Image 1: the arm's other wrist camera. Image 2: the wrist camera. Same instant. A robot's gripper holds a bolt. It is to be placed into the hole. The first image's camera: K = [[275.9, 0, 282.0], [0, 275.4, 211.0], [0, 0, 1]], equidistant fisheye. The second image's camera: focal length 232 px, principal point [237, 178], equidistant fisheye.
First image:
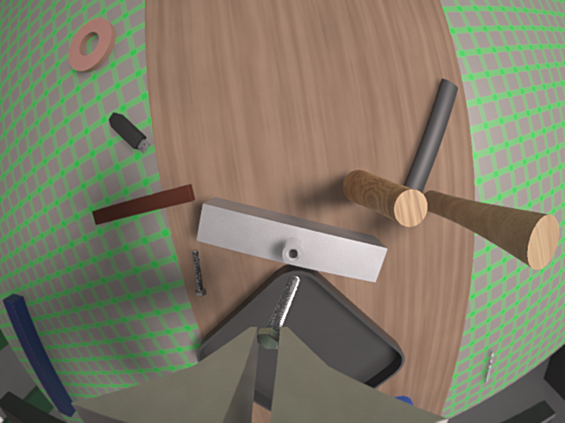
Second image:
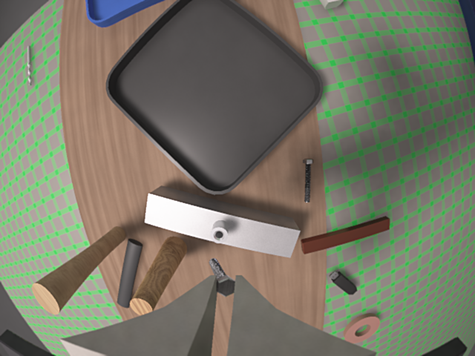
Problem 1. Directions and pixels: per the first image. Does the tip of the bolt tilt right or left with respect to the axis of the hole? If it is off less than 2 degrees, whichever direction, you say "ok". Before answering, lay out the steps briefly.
Tip at [294, 279]
30 mm back along its center line: [272, 330]
If it were straight, that would be at [296, 317]
The difference has a component of 24.7 px left
At about 2.93 px/mm, that's 24.7 / 2.93 = 8.4 mm
Its rear end leans asin(8.4 / 30) = 16° that way, so its tip points right
=> Right
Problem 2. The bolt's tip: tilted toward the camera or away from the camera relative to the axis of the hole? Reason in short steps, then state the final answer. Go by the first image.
Tip at [294, 279]
30 mm back along its center line: [272, 330]
If it were straight, that would be at [296, 317]
The difference has a component of 15.1 px away from the camera
At about 2.35 px/mm, that's 15.1 / 2.35 = 6.4 mm
Its rear end leans asin(6.4 / 30) = 12° that way, so its tip points toward the camera
=> Toward
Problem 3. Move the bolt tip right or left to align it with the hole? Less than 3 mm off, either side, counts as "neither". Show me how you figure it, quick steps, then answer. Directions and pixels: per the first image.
Tip at [294, 279], hole at [293, 254]
Gap along the axis ≈ 34.1 mm
Pushed straight in, it lands at [293, 253]
Its miss has a component of 0.1 px right
Scale that way ≈ 1.82 px/mm
Offset = 0.1 / 1.82 = 0.1 mm
=> neither
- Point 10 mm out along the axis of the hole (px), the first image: [293, 261]
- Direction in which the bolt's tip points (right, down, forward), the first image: [0.29, -0.40, 0.87]
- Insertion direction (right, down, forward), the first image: [0.02, -0.19, 0.98]
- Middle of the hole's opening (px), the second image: [219, 235]
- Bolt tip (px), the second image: [213, 262]
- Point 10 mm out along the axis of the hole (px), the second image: [217, 241]
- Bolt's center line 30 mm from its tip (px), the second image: [224, 282]
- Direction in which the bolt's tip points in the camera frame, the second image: [-0.25, 0.06, 0.97]
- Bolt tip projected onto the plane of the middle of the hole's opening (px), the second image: [219, 236]
